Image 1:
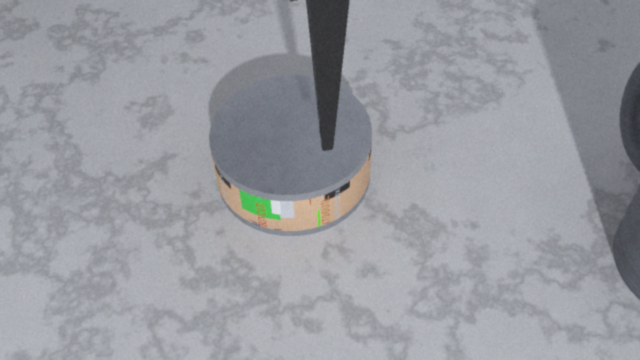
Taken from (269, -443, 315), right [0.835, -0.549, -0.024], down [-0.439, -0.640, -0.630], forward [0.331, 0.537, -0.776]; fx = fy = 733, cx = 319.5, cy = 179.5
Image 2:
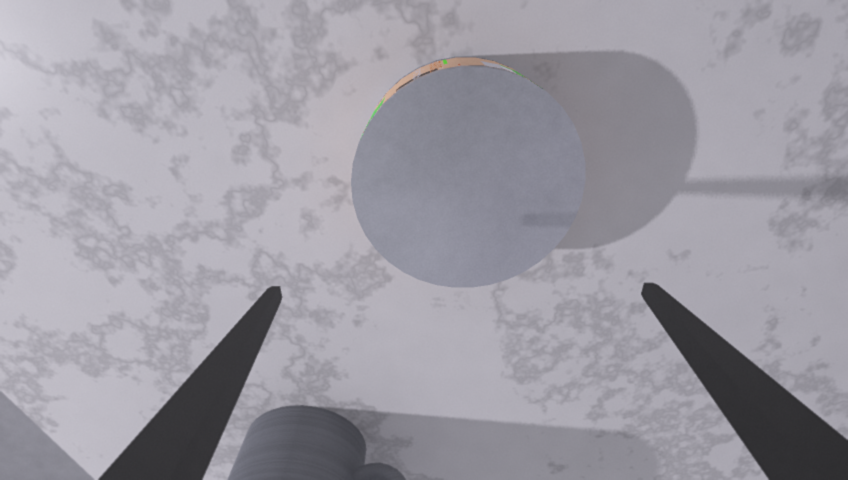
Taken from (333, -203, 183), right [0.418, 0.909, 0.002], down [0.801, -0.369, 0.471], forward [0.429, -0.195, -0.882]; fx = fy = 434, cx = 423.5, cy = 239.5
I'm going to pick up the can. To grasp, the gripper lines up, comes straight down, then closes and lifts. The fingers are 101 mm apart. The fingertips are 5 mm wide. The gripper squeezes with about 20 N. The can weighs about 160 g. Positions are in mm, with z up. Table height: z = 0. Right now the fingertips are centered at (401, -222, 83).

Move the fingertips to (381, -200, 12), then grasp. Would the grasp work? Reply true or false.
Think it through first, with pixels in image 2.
Open fingertips: (353, 131) and (609, 128)
Their height above the table: 12 mm
Way in: clear.
The fingers overlap it by 23 mm from their tips.
Width at the pads: 79 mm
Once gripped, the pads press on it about 20° from head-on.
Weight: about 160 g
Center of mass: (463, 175), 17 mm horizontally from the middle of where it's gripped
The pads can hold that.
Answer: true

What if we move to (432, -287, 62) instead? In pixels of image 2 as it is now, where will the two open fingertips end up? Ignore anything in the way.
(197, 380) and (462, 378)

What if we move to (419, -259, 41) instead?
(258, 297) and (511, 294)
